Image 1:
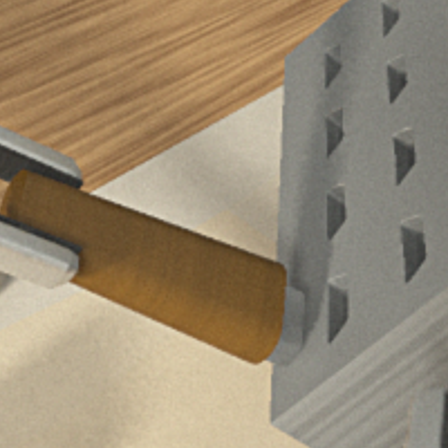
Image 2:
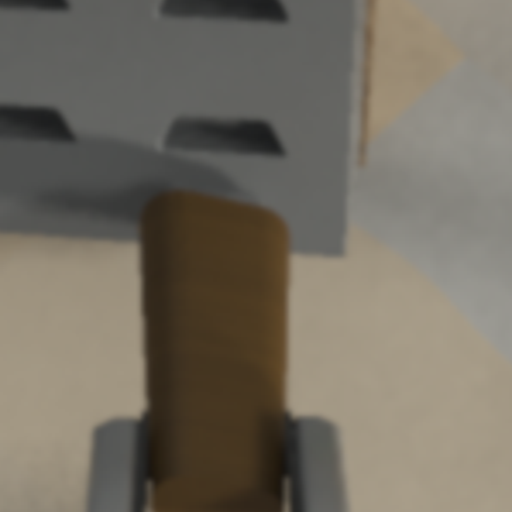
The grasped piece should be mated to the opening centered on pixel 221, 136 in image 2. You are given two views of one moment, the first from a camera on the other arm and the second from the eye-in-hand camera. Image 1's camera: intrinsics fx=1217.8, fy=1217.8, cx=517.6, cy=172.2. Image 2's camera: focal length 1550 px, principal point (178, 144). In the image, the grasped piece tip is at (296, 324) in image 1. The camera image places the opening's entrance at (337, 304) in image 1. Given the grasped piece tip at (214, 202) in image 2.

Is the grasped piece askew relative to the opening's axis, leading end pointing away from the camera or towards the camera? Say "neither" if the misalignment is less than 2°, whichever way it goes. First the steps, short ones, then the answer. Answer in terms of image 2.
Leading end at (214, 202)
50 mm back along its center line: (217, 479)
If it were straight, that would be at (142, 440)
The difference has a component of 20.1 px away from the camera
At about 7.74 px/mm, that's 20.1 / 7.74 = 2.6 mm
Its back end leans asin(2.6 / 50) = 3° that way, so its leading end points towards the camera
Answer: Towards

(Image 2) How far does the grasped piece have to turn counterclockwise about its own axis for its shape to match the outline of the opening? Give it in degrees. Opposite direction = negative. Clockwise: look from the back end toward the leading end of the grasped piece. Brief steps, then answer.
Across its leading end, its midline runs from (159, 190) to (267, 214)
Matched to the opening, that would run from (158, 203) to (270, 201)
So it's rolled about 15° clockwise
Answer: 15

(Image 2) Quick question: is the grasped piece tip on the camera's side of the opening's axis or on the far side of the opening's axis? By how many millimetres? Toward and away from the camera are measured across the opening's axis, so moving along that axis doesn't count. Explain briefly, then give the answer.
Image 2: leading end at (214, 202), opening at (221, 136)
Image 1: leading end at (296, 324), opening at (337, 304)
Let g be the gap along the axis, d the offset away from image 2's camera, and s the offset to the right in image 2
s ≈ 1.6 mm
In image 2 it looks 8.4 mm out along the axis: 0.47 g + 0.89 d - 0.01 s = 8.4
In image 1 it looks 3.9 mm out along the axis: 0.88 g + 0.35 d - 0.32 s = 3.9
Solving: g = 1.6 mm, d = 8.6 mm
Answer: 8.6 mm to the far side

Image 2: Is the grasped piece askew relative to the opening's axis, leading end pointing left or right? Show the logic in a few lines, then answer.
Leading end at (214, 202)
50 mm back along its center line: (217, 479)
If it were straight, that would be at (142, 440)
The difference has a component of 82.9 px right
At about 9.86 px/mm, that's 82.9 / 9.86 = 8.4 mm
Its back end leans asin(8.4 / 50) = 10° that way, so its leading end points left
Answer: Left
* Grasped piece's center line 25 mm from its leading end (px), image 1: (175, 275)
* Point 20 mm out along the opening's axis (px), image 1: (250, 244)
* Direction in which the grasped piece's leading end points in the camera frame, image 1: [0.69, 0.40, 0.60]
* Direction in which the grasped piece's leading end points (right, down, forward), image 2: [0.01, -0.53, 0.85]
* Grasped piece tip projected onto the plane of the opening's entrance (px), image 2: (215, 196)
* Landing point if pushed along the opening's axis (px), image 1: (302, 328)
